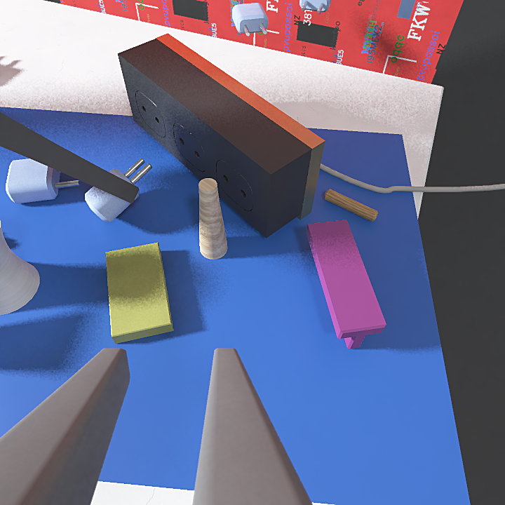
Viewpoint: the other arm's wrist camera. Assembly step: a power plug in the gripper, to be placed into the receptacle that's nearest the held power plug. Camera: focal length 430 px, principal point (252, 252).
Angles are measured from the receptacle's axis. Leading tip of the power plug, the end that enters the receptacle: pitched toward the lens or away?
Toward the lens

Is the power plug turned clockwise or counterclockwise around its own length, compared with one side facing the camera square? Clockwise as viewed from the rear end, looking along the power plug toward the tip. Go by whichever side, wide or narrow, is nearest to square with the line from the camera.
Clockwise

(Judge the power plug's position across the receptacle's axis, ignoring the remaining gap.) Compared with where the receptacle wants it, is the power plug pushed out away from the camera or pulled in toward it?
Pushed out

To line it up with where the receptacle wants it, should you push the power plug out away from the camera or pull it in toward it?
Pull in

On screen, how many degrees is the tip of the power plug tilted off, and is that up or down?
14°, up

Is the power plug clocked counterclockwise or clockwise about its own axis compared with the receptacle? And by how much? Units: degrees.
28 degrees counterclockwise

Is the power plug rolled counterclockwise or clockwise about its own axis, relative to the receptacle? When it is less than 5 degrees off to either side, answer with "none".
Counterclockwise

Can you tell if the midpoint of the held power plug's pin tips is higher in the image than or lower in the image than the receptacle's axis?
Higher

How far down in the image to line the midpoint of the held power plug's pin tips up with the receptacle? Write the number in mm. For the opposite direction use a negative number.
5
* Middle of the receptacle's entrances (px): (189, 147)
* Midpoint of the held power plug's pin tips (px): (146, 162)
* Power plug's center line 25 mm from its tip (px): (121, 185)
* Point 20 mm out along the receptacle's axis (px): (167, 159)
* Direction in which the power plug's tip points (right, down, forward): [0.71, -0.70, 0.09]
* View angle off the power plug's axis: 86 degrees

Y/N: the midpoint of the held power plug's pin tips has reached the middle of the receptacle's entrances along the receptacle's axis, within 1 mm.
No
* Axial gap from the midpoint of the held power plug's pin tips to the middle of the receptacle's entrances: 33 mm
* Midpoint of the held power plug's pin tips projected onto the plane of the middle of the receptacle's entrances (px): (183, 143)
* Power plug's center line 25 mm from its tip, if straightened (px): (116, 178)
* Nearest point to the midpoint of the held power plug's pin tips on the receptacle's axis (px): (152, 167)
